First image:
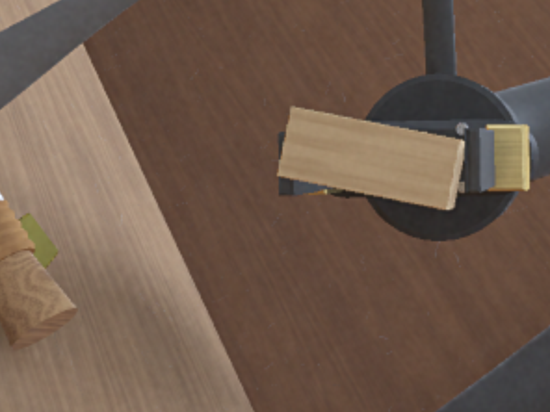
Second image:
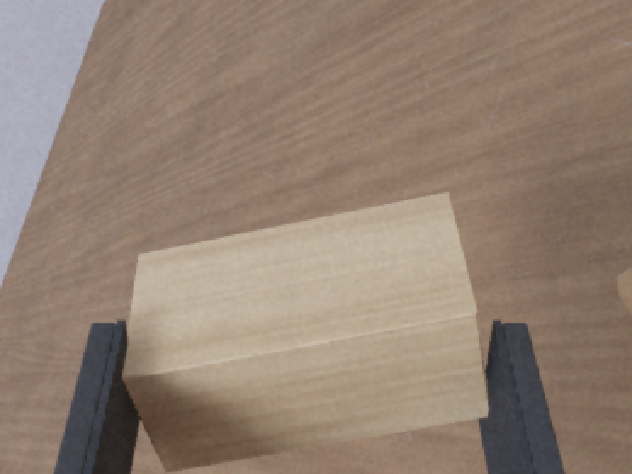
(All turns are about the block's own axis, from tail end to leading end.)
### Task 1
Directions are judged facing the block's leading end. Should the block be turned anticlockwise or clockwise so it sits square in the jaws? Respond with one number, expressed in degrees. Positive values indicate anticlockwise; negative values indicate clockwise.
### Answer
12
